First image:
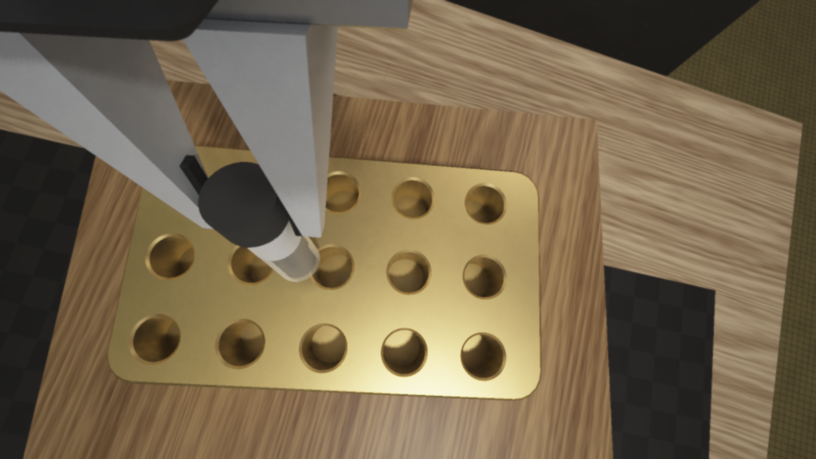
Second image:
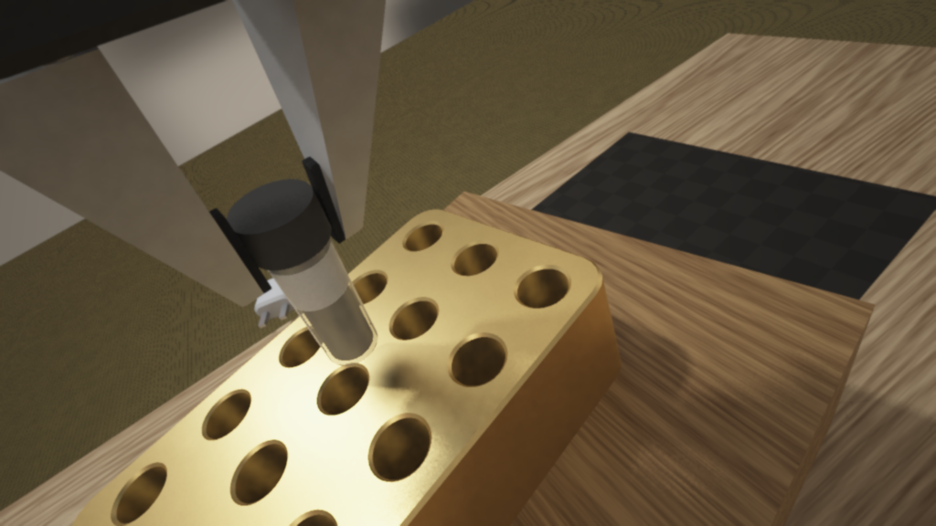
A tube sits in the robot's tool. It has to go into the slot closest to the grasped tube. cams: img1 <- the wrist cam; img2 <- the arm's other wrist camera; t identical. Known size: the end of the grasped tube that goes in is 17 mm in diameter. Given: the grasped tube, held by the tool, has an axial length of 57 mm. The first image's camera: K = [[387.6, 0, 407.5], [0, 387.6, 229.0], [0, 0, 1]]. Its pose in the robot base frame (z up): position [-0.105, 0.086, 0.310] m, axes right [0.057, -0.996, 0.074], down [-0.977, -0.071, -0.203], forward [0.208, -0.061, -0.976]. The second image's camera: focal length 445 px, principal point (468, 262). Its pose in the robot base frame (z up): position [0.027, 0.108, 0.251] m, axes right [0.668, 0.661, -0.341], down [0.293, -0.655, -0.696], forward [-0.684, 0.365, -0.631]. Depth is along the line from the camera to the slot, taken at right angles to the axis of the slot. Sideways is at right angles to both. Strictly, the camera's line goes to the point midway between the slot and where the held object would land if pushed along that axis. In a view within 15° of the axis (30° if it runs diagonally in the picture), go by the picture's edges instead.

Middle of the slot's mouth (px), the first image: (331, 266)
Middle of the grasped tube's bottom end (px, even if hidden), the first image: (299, 261)
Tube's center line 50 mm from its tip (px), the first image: (249, 207)
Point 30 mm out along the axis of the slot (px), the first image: (321, 257)
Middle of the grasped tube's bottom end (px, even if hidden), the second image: (353, 344)
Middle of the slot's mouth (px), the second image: (342, 388)
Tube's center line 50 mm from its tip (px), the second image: (284, 228)
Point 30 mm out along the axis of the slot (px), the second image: (288, 333)
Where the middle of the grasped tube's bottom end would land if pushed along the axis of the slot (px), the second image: (369, 362)
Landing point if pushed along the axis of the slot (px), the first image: (304, 264)

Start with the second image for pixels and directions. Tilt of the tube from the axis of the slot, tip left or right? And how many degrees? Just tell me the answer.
Left, 6°

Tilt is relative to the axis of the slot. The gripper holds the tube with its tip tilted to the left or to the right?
The tip is tilted to the left.

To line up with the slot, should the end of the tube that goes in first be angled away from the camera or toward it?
toward

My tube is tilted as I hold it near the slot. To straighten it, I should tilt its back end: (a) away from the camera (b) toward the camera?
a

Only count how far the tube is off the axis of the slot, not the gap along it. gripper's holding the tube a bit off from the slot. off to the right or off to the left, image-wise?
to the right

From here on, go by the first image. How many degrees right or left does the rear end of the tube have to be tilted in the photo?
5° right.

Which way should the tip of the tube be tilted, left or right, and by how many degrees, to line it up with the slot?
Left, 5 degrees

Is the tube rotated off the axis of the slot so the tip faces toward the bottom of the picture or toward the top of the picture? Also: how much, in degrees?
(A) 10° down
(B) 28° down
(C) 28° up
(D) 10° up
A
